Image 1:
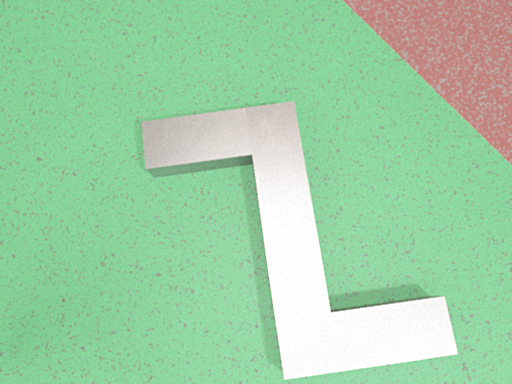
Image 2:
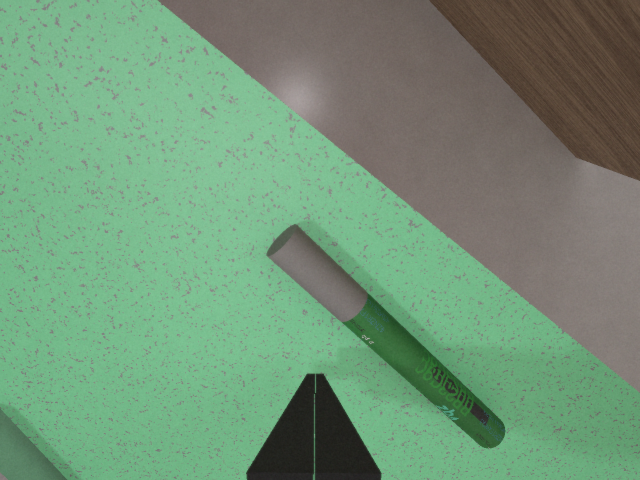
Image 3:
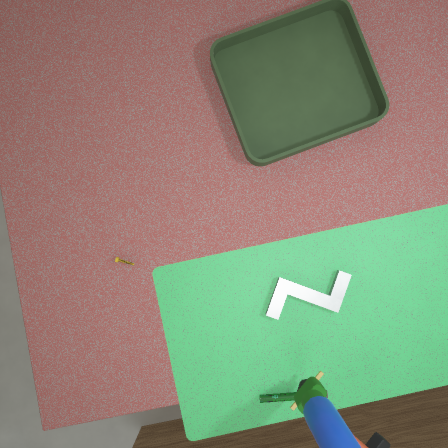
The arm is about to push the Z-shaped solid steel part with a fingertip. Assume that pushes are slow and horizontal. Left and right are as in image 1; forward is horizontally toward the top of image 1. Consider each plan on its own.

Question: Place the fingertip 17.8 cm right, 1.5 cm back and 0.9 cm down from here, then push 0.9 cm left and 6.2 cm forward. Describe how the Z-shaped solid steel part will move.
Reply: It slides along with almost no turn.

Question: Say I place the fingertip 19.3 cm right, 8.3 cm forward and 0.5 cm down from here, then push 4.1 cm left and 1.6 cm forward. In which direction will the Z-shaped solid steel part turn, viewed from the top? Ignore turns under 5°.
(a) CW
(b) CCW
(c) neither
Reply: b

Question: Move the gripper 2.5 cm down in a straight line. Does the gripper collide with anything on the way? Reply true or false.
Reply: true
